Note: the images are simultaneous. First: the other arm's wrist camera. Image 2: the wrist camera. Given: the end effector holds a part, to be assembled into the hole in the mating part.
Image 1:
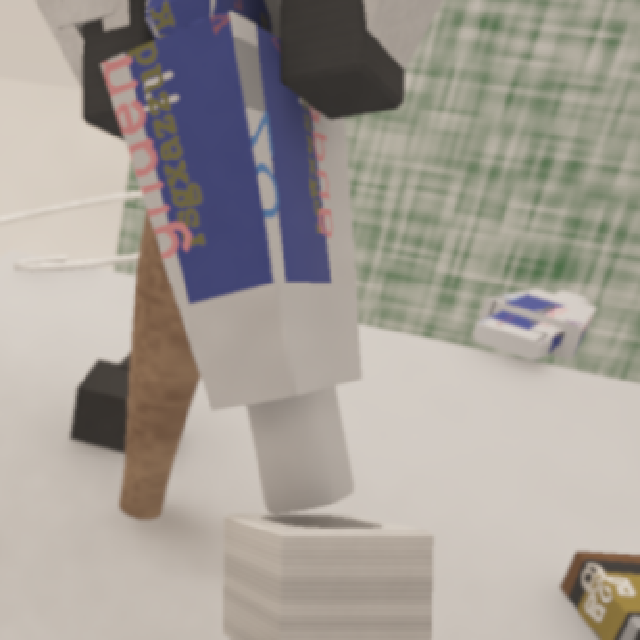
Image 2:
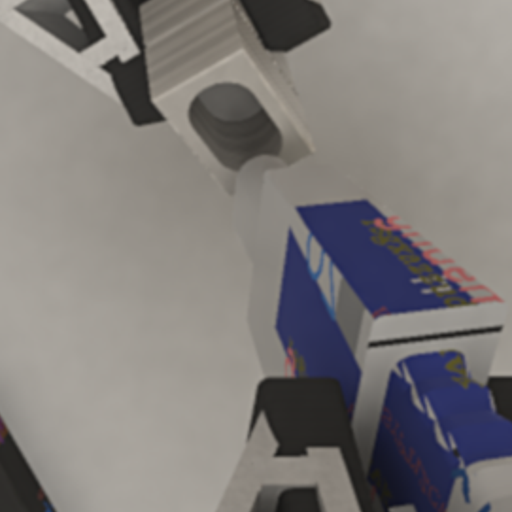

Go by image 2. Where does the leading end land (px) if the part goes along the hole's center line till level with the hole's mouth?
(257, 190)

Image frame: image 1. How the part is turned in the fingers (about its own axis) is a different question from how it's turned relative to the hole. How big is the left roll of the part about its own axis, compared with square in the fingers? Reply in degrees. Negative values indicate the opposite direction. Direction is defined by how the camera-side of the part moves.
-1

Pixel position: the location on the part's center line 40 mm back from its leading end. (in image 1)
(238, 103)

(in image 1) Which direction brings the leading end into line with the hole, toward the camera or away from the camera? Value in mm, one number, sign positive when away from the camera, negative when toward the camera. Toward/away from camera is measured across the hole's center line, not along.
-10.5

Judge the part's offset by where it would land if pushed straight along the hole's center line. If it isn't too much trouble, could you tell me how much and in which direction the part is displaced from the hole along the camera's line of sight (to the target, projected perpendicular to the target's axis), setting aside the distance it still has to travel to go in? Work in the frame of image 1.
10.5 mm away from the camera

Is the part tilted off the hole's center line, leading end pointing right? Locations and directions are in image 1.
yes

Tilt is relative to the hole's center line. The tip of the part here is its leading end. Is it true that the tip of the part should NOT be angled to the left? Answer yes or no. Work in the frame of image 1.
no

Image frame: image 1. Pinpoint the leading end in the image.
(311, 502)

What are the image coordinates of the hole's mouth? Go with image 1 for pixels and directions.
(319, 521)

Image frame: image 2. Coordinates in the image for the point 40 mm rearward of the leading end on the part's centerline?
(392, 422)

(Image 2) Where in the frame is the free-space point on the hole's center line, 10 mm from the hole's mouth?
(247, 179)

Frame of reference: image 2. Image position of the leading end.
(258, 196)

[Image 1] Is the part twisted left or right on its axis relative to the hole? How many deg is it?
left, 36°

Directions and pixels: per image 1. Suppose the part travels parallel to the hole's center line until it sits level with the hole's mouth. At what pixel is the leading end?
(311, 513)

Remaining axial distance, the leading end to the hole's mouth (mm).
1.1 mm

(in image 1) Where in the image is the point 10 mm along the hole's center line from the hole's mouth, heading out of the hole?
(321, 410)

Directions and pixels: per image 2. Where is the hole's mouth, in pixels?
(235, 128)

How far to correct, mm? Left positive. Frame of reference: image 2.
0.8 mm
